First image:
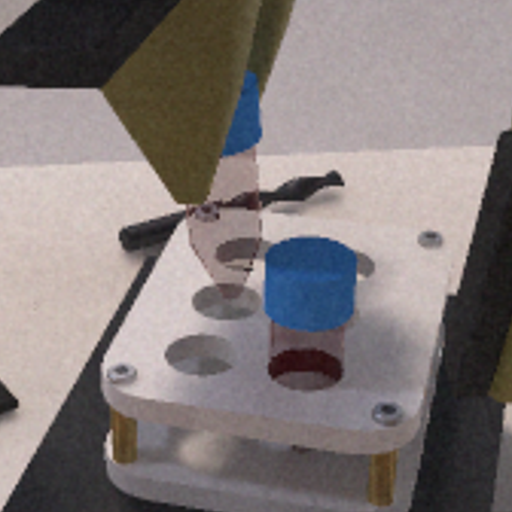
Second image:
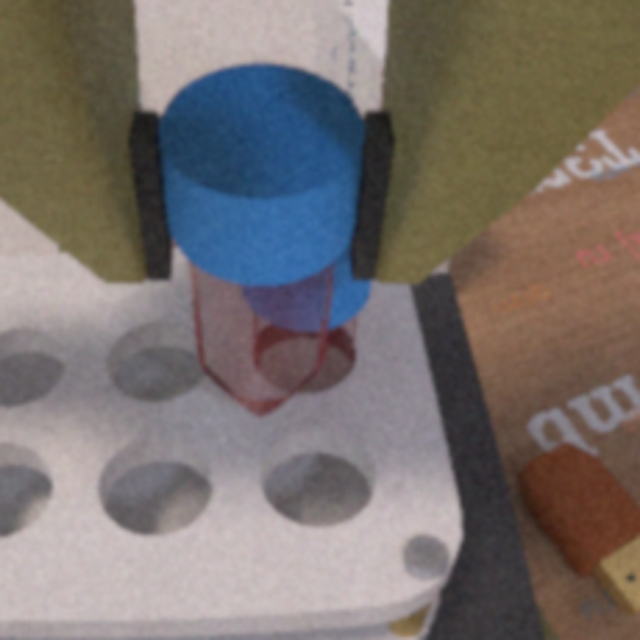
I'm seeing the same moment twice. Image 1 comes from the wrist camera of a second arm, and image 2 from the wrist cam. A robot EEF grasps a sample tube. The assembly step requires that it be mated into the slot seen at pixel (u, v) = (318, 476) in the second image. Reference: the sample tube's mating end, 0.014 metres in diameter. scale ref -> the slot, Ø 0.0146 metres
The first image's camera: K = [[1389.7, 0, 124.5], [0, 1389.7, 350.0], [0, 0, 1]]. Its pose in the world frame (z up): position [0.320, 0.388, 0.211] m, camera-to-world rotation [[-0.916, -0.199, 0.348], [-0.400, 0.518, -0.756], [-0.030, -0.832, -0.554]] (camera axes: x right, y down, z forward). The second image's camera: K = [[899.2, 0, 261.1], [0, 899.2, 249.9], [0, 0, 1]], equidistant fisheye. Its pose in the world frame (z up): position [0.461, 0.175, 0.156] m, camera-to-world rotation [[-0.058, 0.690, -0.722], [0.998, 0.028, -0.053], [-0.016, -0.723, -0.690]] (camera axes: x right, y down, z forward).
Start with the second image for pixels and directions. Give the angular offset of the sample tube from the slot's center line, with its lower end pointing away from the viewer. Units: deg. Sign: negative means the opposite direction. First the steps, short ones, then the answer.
If it were straight, the sample tube would be seen about 37° from end-on
It's seen about 31° from end-on
Its back end leans 37 - 31 = 6° toward the viewer, so its lower end points away from the viewer
So: 6
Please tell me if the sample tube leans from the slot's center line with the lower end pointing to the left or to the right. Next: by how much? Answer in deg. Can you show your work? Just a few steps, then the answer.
Lower end at [261, 404]
30 mm back along its center line: [261, 237]
If it were straight, that would be at [256, 214]
The difference has a component of 6.3 px to the right
At about 10.68 px/mm, that's 6.3 / 10.68 = 0.6 mm
Its back end leans asin(0.6 / 30) = 1° that way, so its lower end points to the left
So: left, 1 degree
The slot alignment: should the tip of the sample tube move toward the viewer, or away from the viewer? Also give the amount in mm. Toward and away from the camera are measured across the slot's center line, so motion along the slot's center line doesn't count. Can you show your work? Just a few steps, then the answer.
The second image: lower end at [261, 404], slot at [318, 476]
The first image: lower end at [231, 294], slot at [202, 354]
Let g be the gap along the axis, d the offset away from the second image's camera, and s the offset to the right in the second image
s ≈ -7.1 mm
In the second image it looks 8.2 mm out along the axis: 0.53 g + 0.85 d + 0.05 s = 8.2
In the first image it looks 11.7 mm out along the axis: 0.83 g - 0.19 d - 0.53 s = 11.7
Solving: g = 10.4 mm, d = 3.6 mm
So: toward, 3.6 mm
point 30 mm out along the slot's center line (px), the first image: [202, 219]
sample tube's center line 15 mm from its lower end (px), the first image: [224, 226]
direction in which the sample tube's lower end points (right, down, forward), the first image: [0.13, 0.84, 0.53]
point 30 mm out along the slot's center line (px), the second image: [328, 317]
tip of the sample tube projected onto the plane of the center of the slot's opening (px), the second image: [262, 452]
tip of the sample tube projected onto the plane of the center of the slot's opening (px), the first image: [231, 339]
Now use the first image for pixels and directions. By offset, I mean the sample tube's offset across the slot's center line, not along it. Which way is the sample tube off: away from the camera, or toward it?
away
